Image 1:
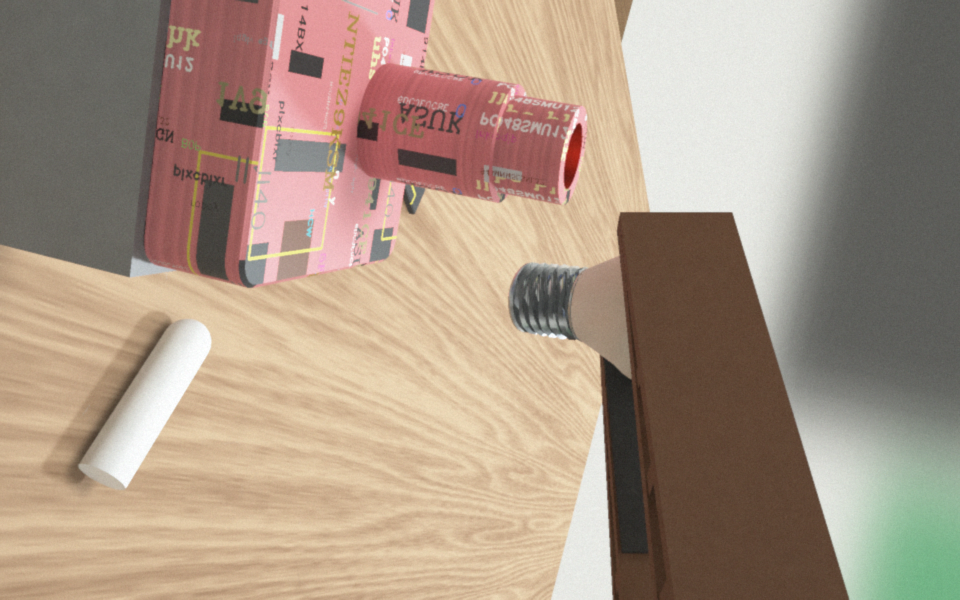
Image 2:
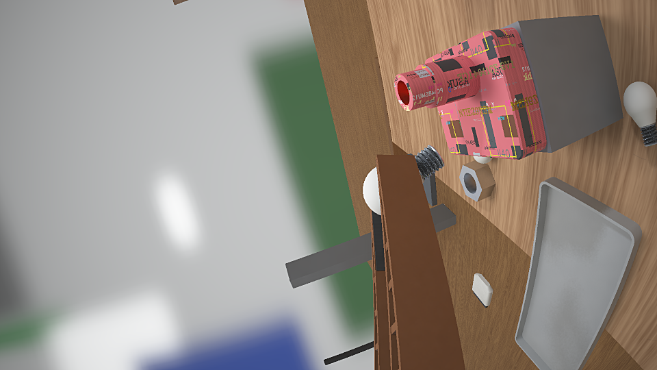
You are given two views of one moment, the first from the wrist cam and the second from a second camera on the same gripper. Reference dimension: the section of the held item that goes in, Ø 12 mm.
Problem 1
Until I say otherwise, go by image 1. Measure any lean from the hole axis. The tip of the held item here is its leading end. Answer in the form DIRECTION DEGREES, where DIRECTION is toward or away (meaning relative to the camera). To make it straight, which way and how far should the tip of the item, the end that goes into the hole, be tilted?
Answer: toward 19

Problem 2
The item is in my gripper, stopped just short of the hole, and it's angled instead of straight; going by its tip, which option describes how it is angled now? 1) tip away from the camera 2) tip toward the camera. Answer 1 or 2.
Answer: 1

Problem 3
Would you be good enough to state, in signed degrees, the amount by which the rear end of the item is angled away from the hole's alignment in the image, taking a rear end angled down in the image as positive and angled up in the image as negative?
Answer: -7°

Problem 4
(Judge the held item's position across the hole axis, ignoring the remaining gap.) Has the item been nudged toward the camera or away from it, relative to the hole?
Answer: Toward it

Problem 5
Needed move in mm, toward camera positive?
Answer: -28.7 mm

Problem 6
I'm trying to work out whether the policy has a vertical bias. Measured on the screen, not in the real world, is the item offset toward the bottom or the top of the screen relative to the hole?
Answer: Bottom

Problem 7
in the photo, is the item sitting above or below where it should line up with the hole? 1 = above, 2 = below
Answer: 2

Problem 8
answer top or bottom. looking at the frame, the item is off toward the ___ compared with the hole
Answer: bottom
